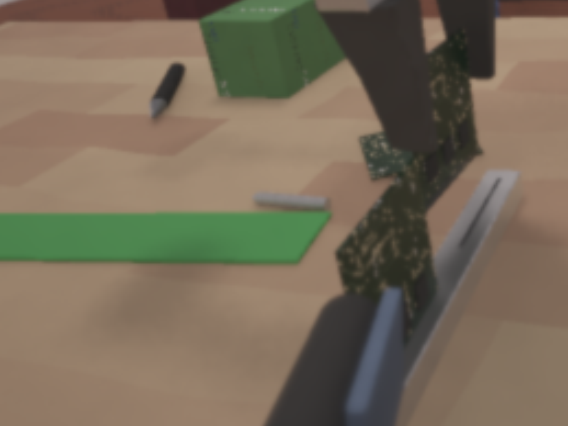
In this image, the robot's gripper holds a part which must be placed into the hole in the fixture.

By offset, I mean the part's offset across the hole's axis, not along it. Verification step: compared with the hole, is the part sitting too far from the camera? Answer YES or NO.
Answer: YES
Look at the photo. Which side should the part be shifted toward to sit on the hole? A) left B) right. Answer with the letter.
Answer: B
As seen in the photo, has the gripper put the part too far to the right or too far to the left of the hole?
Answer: It has put it too far to the left.
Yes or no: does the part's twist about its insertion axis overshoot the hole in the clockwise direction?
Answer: Yes
